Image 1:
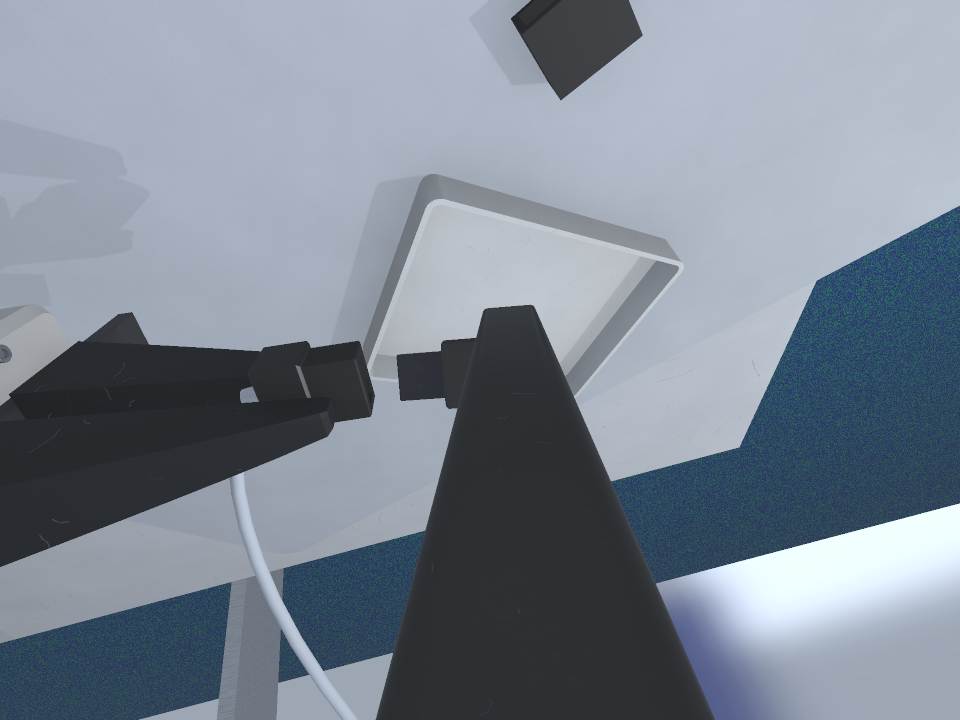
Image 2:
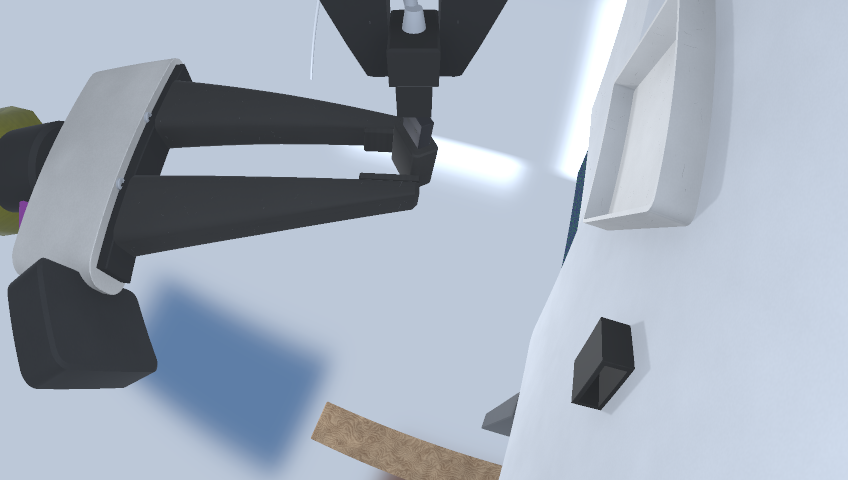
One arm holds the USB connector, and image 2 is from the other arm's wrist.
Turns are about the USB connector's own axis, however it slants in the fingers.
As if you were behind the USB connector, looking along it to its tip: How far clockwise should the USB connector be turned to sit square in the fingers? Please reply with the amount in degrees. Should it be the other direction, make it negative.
-27
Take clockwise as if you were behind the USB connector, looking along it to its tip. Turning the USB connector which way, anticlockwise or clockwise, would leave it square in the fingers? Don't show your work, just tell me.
anticlockwise
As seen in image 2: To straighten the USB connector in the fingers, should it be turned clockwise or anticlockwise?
clockwise
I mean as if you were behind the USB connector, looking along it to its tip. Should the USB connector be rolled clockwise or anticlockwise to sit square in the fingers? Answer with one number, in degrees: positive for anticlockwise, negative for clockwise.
27
